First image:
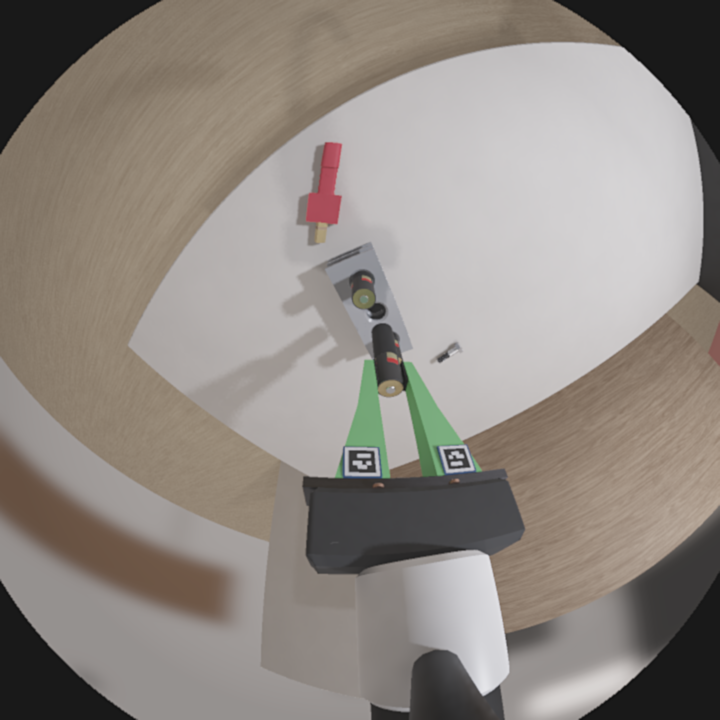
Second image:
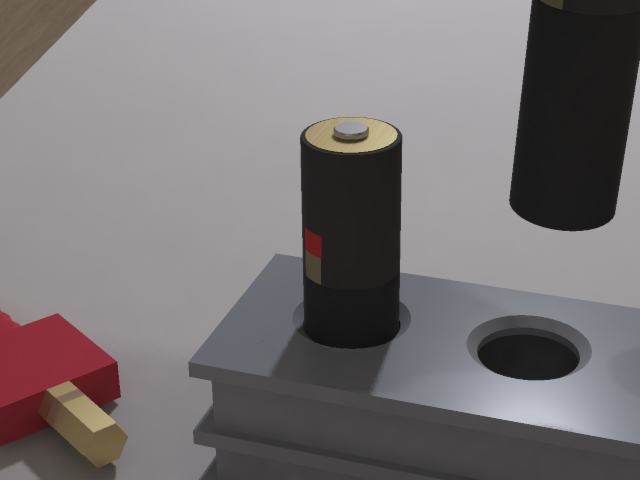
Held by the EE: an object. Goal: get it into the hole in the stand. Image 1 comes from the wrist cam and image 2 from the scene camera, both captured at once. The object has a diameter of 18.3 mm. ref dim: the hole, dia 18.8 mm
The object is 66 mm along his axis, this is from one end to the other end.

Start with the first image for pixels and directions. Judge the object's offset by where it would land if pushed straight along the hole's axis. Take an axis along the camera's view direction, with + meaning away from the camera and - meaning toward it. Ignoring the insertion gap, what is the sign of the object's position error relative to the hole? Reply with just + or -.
+

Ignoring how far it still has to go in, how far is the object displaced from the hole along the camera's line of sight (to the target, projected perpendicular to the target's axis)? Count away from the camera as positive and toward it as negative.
+4 mm

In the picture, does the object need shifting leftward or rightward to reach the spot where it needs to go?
It needs shifting leftward.

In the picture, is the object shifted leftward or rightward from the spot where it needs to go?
It's shifted rightward.

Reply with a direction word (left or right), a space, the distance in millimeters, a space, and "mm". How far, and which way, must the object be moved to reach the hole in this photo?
left 2 mm

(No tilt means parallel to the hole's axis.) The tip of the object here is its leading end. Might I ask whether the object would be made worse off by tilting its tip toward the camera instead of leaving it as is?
Yes

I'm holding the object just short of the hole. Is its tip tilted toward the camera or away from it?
Toward the camera.
